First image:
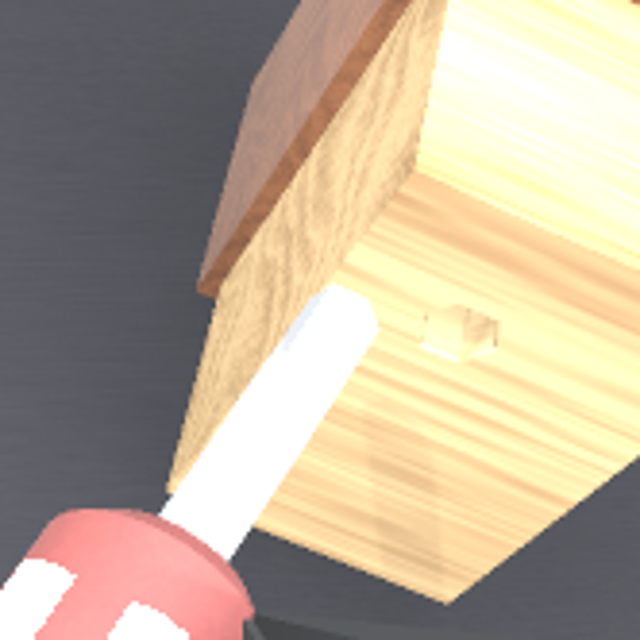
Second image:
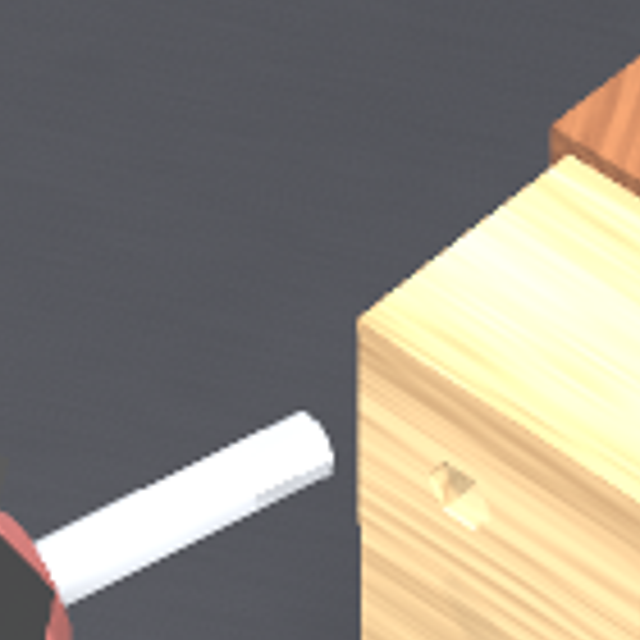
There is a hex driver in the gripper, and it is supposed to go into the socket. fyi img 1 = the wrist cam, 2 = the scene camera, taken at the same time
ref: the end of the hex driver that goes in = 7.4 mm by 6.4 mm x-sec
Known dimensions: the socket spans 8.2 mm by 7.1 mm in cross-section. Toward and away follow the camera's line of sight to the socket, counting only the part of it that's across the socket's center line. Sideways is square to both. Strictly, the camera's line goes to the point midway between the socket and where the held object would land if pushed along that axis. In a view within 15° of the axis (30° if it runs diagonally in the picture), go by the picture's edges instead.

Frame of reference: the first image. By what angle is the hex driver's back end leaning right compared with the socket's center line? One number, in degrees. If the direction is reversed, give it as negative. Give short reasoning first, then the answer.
Tip at (346, 311)
30 mm back along its center line: (195, 536)
If it were straight, that would be at (289, 573)
The difference has a component of 99.5 px left
At about 11.42 px/mm, that's 99.5 / 11.42 = 8.7 mm
Its back end leans asin(8.7 / 30) = 17° that way, so its tip points right
So: -17

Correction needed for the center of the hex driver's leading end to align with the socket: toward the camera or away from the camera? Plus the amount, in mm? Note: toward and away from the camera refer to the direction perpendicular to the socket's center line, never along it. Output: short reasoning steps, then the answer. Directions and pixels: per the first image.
The first image: tip at (346, 311), socket at (458, 334)
The second image: tip at (320, 440), socket at (459, 495)
Let g be the gap along the axis, d the offset away from the first image's camera, and s the offset to the right in the first image
s ≈ -11.0 mm
In the first image it looks -0.9 mm out along the axis: 0.76 g + 0.65 d + 0.03 s = -0.9
In the second image it looks -13.9 mm across the axis (down is positive): 0.8 d + 0.6 s = -13.9
Solving: g = 7.1 mm, d = -9.1 mm
So: Away, 9.1 mm

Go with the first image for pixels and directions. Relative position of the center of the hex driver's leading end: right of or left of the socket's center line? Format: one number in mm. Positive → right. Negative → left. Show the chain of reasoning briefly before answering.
Tip at (346, 311), socket at (458, 334)
Gap along the axis ≈ 7.1 mm
Pushed straight in, it lands at (359, 255)
Its miss has a component of 112.5 px left
Scale that way ≈ 10.21 px/mm
Offset = 112.5 / 10.21 = 11.0 mm
So: -11.0

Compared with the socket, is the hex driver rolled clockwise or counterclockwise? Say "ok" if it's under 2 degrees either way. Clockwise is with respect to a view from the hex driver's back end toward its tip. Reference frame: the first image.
Counterclockwise

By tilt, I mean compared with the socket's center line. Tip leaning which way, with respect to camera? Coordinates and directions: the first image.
Away from the camera.

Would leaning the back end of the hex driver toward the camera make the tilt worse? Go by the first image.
Yes

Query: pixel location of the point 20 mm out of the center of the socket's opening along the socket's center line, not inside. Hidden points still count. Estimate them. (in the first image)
(429, 494)

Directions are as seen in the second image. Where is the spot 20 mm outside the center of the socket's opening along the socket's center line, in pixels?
(331, 600)

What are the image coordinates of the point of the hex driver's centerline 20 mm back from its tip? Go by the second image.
(156, 521)

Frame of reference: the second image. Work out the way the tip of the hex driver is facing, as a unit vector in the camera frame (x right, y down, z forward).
[0.84, -0.42, 0.35]

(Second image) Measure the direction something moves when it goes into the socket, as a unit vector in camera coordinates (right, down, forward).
[0.65, -0.54, 0.54]

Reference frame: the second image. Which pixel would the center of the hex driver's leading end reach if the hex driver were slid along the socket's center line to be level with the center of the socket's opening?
(364, 405)

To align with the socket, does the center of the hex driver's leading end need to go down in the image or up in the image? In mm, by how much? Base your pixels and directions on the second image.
Down, 13.9 mm
